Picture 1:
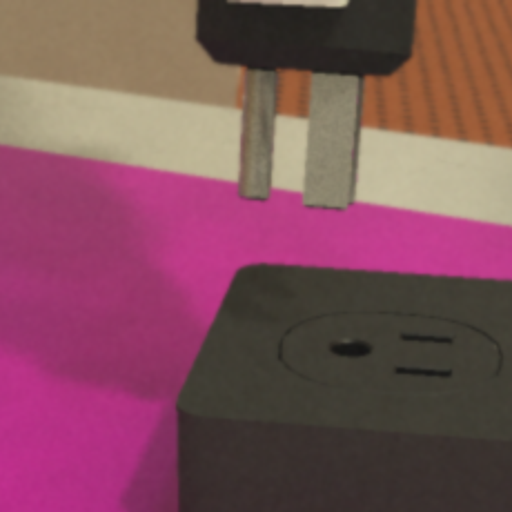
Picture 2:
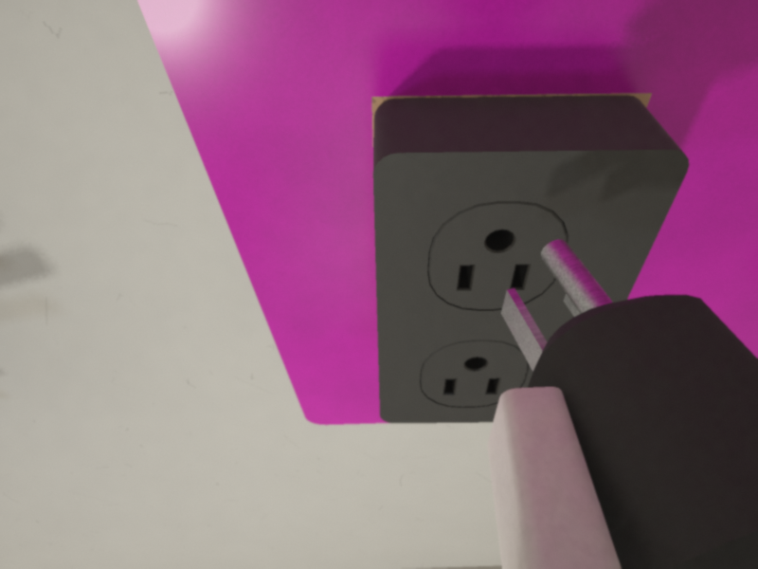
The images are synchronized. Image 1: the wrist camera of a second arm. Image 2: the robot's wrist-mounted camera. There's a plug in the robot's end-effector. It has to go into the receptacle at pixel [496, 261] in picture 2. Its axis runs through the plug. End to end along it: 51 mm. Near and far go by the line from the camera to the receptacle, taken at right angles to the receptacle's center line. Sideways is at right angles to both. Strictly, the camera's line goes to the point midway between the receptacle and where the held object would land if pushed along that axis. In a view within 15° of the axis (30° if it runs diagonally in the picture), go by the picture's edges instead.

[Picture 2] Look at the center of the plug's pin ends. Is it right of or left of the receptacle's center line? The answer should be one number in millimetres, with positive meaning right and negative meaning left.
8.4
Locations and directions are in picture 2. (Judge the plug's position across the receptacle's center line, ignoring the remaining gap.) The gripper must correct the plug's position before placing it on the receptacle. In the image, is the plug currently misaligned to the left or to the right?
To the right
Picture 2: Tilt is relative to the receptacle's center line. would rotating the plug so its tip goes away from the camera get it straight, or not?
yes
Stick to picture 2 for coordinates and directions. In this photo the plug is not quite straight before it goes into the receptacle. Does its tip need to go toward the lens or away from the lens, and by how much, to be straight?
Away from the lens, 6°
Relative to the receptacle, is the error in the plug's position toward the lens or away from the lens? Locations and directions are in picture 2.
Toward the lens
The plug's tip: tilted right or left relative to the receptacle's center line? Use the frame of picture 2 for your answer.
Left
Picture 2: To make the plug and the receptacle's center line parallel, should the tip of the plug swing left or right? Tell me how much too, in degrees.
Right, 12°
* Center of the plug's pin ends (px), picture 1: [294, 202]
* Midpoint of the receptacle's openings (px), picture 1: [390, 350]
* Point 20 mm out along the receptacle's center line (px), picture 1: [398, 218]
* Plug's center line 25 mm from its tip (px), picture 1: [307, 16]
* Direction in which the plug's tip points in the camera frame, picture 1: [-0.07, 0.94, 0.32]
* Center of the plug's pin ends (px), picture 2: [545, 273]
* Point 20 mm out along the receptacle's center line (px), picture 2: [512, 328]
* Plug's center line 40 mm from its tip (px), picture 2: [694, 493]
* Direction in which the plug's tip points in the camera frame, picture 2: [-0.24, -0.69, 0.68]
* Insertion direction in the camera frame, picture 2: [-0.01, -0.70, 0.72]
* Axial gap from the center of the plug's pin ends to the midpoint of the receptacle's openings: 20.3 mm
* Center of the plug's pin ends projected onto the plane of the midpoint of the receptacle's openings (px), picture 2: [521, 205]
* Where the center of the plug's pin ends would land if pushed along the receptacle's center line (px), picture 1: [290, 335]
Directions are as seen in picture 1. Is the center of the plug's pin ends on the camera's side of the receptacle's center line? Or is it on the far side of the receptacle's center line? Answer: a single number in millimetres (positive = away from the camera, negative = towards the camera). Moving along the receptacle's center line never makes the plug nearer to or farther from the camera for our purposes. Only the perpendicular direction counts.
4.3
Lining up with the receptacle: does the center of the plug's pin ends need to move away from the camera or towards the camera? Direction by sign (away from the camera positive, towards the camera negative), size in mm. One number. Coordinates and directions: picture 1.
-4.3
